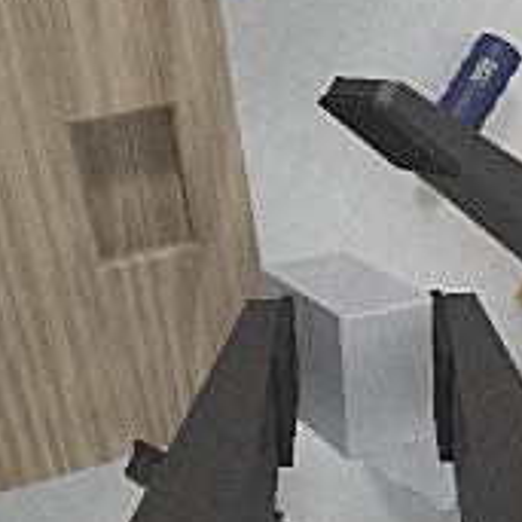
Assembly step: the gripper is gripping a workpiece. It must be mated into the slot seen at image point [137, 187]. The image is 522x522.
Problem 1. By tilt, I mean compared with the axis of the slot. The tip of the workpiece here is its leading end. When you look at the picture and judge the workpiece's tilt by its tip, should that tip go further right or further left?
The tip should go further right.
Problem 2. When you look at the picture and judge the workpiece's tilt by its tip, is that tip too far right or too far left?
The tip is too far left.
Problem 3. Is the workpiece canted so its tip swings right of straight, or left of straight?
Left
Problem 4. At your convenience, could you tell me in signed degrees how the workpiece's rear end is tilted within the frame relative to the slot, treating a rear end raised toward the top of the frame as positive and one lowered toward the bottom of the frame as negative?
+2°
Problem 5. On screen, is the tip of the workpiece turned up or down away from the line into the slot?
down
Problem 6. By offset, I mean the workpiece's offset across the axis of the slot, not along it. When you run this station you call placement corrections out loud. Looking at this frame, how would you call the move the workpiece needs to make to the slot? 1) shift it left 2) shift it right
1
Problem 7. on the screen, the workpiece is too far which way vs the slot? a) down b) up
a
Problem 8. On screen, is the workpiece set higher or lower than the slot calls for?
lower
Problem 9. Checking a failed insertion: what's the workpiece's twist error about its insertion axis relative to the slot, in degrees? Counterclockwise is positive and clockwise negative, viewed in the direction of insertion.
-5°
